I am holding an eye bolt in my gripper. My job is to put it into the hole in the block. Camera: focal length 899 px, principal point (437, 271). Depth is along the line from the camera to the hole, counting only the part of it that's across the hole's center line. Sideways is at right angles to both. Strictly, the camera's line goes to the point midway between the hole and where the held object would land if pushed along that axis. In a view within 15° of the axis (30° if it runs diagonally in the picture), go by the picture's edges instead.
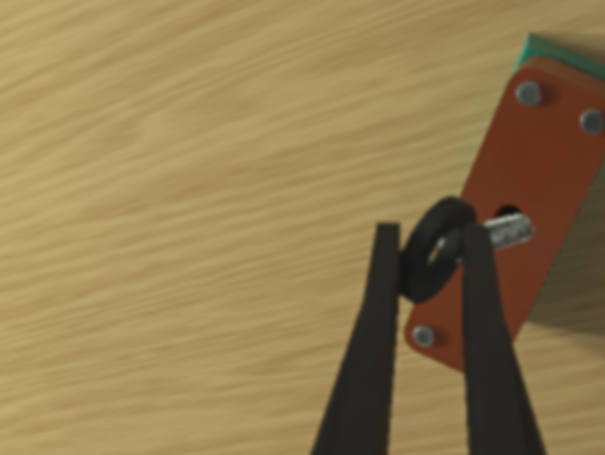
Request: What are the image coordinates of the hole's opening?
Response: (510, 219)
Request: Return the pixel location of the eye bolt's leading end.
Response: (520, 228)
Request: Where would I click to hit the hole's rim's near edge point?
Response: (515, 206)
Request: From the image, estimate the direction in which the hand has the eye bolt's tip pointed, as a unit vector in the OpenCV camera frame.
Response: [0.45, -0.14, 0.88]
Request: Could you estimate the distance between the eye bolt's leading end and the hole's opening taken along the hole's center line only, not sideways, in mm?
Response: 13.6
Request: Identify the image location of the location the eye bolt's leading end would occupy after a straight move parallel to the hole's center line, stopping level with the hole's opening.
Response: (527, 211)
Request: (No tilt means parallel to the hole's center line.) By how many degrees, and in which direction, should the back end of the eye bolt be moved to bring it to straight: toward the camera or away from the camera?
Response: 3°, away from the camera
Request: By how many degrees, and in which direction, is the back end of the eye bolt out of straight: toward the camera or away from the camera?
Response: 3°, toward the camera
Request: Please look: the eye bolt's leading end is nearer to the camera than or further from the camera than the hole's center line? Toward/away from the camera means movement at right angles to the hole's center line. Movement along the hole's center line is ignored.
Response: Nearer
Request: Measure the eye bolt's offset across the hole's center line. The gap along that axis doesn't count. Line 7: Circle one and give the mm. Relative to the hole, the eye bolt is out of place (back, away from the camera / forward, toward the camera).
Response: Forward, toward the camera, 3.4 mm
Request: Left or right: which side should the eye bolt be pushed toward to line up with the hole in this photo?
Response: left
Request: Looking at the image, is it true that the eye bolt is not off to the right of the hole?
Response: No
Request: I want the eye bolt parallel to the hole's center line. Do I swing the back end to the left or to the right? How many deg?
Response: 18° right
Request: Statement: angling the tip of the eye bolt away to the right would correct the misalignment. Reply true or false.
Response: false
